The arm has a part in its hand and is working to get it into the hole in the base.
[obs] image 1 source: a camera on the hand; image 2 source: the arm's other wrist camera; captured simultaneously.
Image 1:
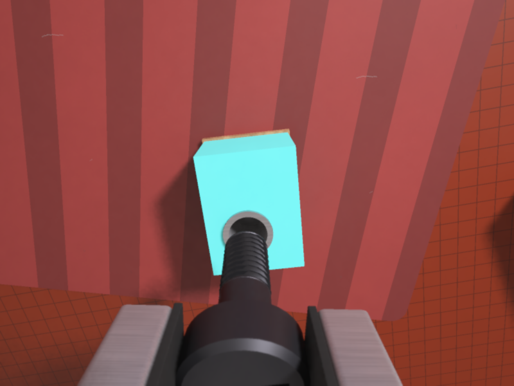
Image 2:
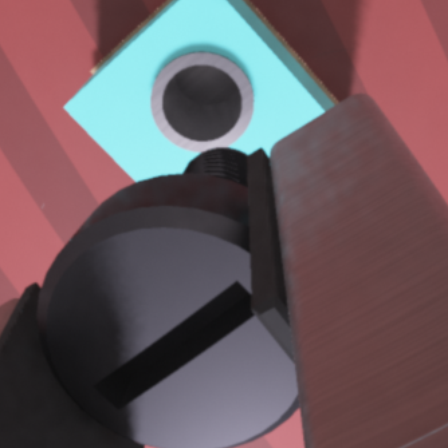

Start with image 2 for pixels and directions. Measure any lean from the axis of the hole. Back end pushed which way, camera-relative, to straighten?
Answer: Away from the camera.
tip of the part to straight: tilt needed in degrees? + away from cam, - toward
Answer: -5.1°
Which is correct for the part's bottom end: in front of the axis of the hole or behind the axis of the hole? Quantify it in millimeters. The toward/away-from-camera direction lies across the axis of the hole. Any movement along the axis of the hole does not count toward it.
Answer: behind, 6.4 mm
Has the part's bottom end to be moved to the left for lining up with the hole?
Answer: yes
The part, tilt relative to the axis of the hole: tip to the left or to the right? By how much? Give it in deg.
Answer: right, 4.8 degrees
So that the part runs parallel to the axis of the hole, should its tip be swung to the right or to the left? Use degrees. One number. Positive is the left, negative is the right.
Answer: 4.8
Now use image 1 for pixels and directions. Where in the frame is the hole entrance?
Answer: (248, 234)
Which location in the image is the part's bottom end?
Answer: (246, 248)
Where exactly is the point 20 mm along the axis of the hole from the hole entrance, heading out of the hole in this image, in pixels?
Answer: (247, 257)
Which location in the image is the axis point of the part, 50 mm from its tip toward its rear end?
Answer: (243, 373)
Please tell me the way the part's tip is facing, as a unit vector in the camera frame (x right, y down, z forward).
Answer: [-0.02, -0.44, 0.90]
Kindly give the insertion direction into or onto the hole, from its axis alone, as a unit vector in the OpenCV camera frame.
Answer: [-0.01, -0.33, 0.95]
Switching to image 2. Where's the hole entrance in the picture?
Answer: (202, 103)
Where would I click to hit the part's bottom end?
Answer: (224, 187)
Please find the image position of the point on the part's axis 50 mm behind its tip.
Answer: (180, 328)
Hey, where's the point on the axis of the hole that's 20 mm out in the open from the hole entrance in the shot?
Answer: (196, 133)
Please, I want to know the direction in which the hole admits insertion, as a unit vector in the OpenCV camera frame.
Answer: [0.00, -0.30, 0.95]
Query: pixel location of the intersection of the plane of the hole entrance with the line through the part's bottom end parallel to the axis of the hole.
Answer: (227, 134)
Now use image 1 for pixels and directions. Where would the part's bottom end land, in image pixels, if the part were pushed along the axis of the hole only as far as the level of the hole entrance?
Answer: (247, 216)
